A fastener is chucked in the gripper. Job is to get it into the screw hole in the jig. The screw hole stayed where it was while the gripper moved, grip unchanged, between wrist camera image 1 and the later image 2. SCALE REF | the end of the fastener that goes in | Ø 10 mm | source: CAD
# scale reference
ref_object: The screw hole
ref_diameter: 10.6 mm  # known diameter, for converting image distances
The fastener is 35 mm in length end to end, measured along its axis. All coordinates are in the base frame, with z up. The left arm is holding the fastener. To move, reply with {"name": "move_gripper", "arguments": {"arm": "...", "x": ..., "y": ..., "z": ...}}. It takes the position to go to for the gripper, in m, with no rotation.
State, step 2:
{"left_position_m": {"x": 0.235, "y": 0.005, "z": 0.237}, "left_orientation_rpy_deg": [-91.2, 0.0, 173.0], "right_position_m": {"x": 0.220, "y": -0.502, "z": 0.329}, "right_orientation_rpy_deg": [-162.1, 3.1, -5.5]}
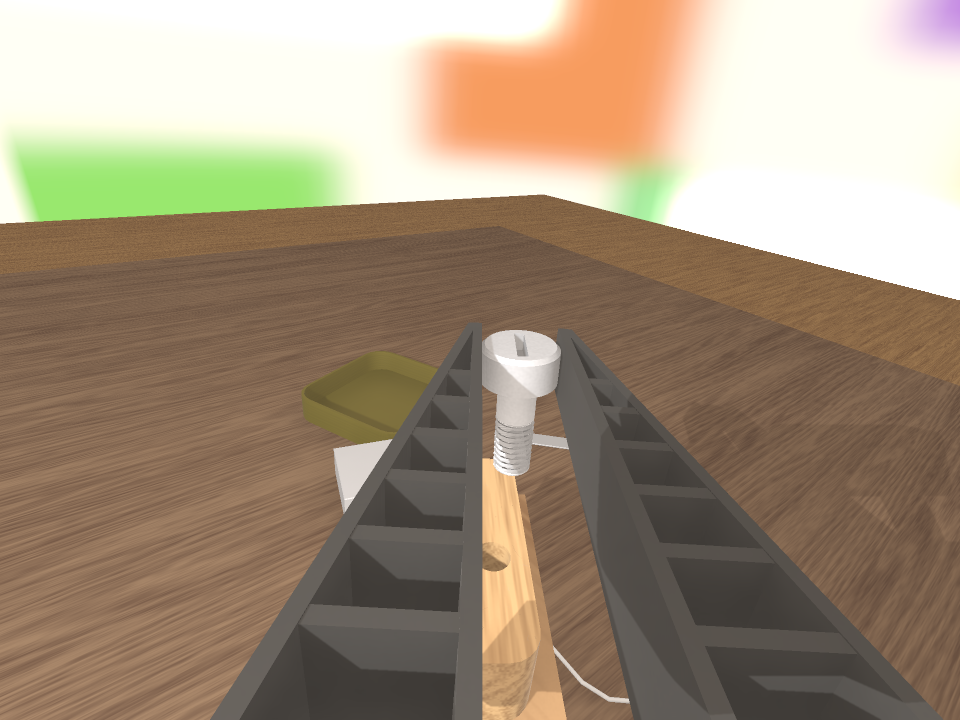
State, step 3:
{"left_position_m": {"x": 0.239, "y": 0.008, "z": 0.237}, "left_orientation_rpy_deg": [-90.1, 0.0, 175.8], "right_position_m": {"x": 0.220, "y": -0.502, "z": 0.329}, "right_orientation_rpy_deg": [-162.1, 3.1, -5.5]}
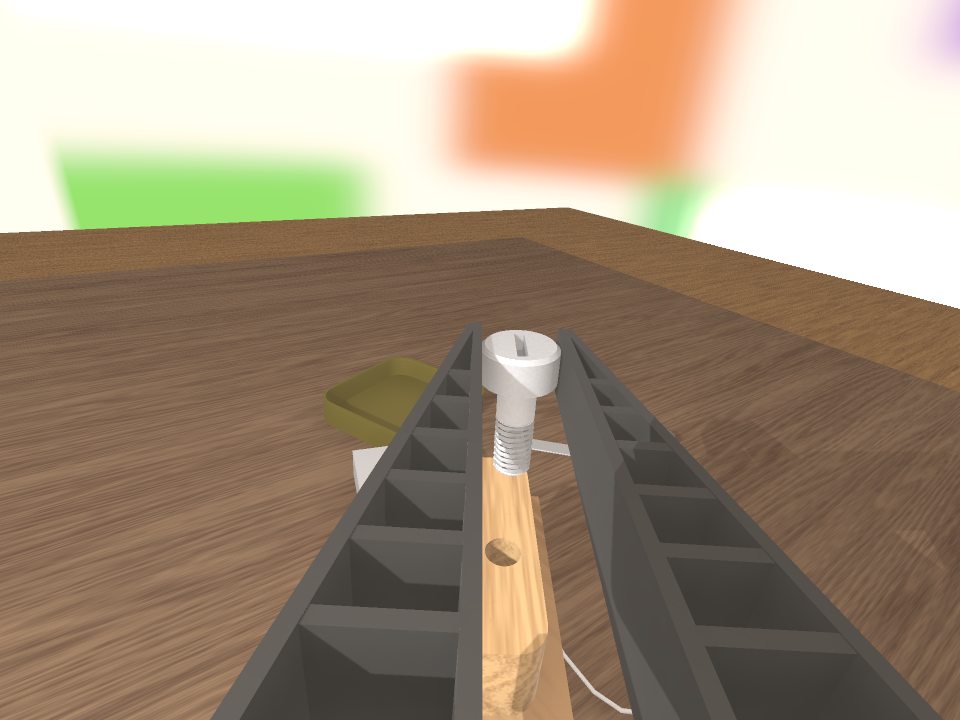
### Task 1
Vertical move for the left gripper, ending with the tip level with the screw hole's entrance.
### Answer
{"name": "move_gripper", "arguments": {"arm": "left", "x": 0.239, "y": 0.008, "z": 0.205}}
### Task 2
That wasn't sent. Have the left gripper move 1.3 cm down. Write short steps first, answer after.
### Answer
Now at {"x": 0.239, "y": 0.008, "z": 0.237}
Move by {"x": 0.000, "y": 0.000, "z": -0.013}
x: 0.239 + 0.000 = 0.239
y: 0.008 + 0.000 = 0.008
z: 0.237 - 0.013 = 0.224
Final answer: {"name": "move_gripper", "arguments": {"arm": "left", "x": 0.239, "y": 0.008, "z": 0.224}}
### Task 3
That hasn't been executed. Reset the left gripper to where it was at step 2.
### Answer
{"name": "move_gripper", "arguments": {"arm": "left", "x": 0.235, "y": 0.005, "z": 0.237}}
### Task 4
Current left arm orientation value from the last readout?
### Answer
[-90.1, 0.0, 175.8]
